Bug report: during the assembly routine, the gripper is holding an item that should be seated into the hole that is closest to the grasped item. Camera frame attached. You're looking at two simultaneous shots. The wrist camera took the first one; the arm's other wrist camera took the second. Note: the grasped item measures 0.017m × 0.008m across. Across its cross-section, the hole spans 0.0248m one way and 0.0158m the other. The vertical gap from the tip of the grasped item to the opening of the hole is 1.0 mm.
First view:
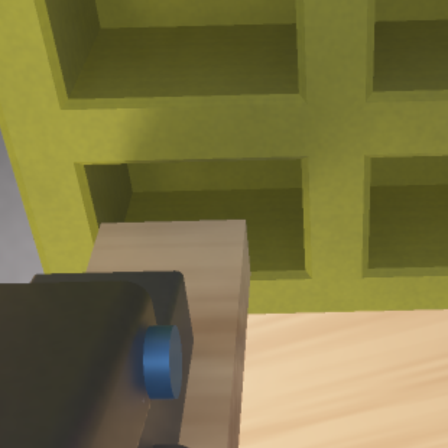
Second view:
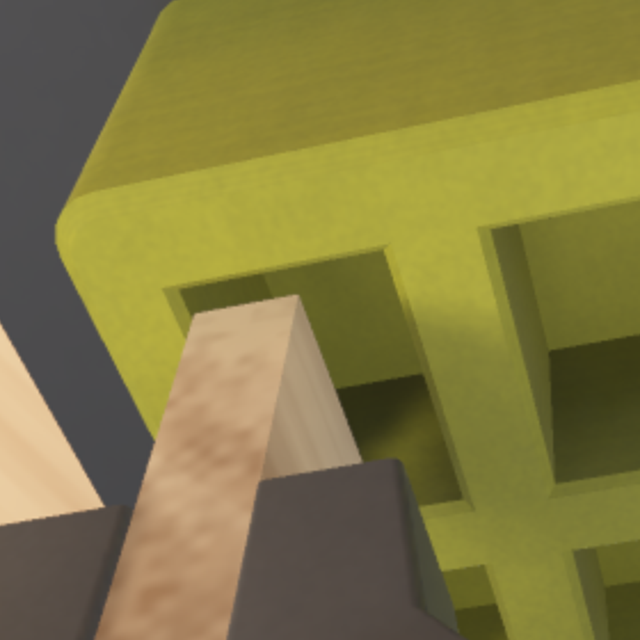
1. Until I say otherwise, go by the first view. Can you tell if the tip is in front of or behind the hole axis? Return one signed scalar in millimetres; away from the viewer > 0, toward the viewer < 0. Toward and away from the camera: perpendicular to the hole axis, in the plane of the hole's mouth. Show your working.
The first view: tip at [177, 248], hole at [199, 224]
The second view: tip at [284, 393], hole at [329, 407]
Let g be the gap along the axis, d the offset away from the first view's camera, and s the offset to the right in the first view
s ≈ -2.1 mm
In the first view it looks 3.3 mm out along the axis: 0.57 g + 0.82 d + 0.01 s = 3.3
In the second view it looks -3.6 mm across the axis (right is positive): -0.99 d + 0.16 s = -3.6
Solving: g = 1.1 mm, d = 3.3 mm
Final answer: 3.3
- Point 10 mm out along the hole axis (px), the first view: [191, 275]
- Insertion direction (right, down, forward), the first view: [-0.01, -0.67, 0.74]
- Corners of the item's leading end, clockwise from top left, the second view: [194, 312], [298, 292], [364, 466], [271, 482]
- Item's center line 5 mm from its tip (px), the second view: [276, 433]
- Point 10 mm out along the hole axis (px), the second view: [316, 490]
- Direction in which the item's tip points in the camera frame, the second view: [-0.01, -0.67, 0.74]
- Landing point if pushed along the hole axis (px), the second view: [285, 385]
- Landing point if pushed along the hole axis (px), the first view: [178, 243]

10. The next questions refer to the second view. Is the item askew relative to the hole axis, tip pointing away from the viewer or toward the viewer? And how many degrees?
0°
